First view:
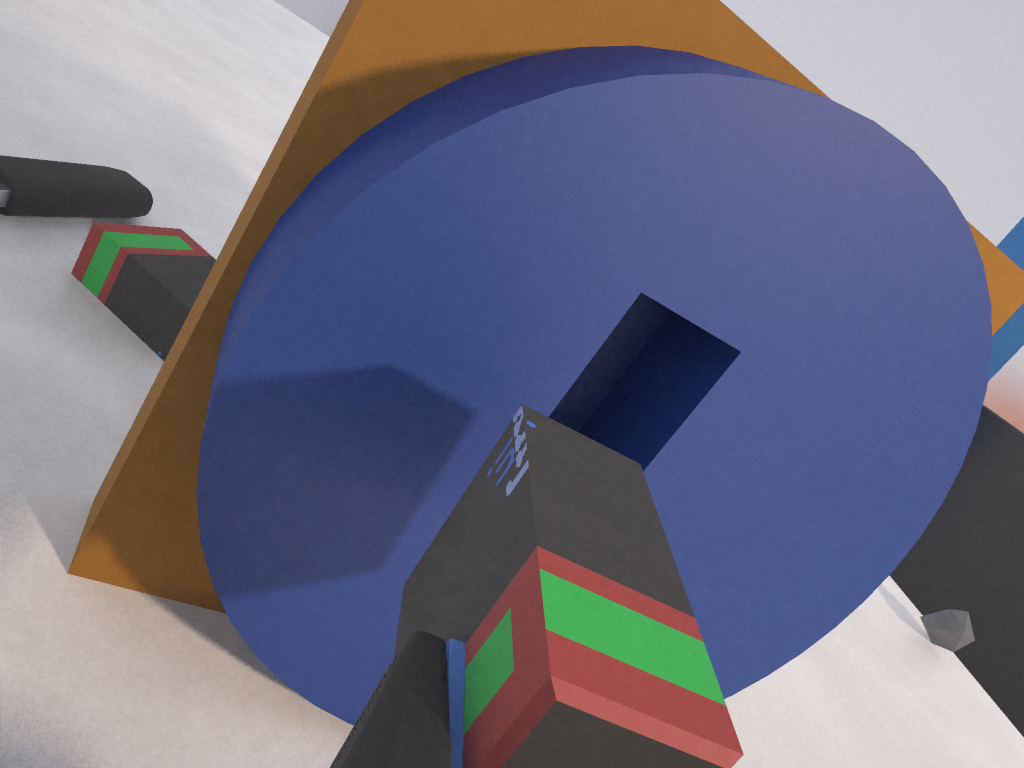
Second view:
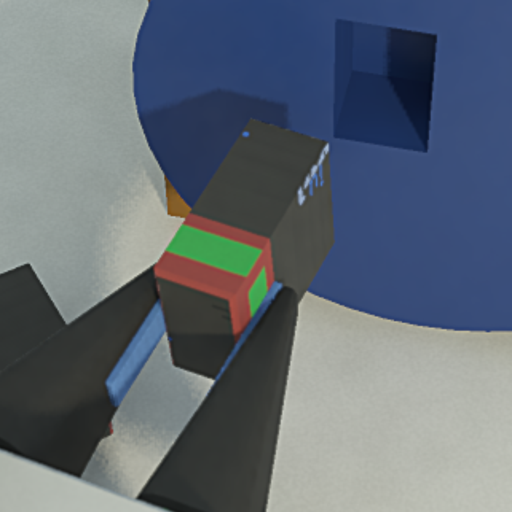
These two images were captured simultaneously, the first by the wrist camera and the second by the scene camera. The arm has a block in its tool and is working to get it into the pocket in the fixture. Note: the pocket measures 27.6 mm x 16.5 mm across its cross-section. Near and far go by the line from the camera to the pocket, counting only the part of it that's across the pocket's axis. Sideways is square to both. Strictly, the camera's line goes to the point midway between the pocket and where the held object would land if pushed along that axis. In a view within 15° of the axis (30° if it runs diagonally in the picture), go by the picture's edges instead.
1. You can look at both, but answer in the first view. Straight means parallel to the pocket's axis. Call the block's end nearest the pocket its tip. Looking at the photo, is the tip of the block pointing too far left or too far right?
It's pointing too far right.
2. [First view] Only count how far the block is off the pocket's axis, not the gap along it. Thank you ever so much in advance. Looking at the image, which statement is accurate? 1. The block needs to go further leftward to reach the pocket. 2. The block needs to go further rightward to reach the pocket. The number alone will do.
2
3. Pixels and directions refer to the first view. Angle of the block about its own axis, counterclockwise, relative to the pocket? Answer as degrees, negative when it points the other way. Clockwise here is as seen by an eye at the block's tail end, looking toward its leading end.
3
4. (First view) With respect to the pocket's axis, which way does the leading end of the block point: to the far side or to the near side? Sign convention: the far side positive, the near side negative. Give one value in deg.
10
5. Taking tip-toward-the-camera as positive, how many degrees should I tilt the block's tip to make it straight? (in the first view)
10 degrees
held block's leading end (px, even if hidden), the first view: (517, 521)
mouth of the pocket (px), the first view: (622, 414)
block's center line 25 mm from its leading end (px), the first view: (531, 719)
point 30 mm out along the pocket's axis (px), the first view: (739, 598)
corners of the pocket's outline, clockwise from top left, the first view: (641, 292), (741, 351), (606, 516), (504, 475)
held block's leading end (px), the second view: (295, 178)
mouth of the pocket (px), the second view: (383, 88)
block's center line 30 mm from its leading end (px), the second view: (215, 310)
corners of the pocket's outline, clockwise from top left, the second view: (335, 18), (437, 34), (427, 153), (333, 137)
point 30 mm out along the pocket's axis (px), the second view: (347, 222)
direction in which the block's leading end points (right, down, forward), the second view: [0.38, -0.73, 0.56]
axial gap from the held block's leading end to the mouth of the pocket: 13.0 mm
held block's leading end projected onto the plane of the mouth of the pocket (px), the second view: (312, 123)
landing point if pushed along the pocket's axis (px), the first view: (492, 449)
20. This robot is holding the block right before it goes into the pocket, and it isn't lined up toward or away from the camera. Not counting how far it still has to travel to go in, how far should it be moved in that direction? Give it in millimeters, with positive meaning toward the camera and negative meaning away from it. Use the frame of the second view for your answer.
+13.0 mm
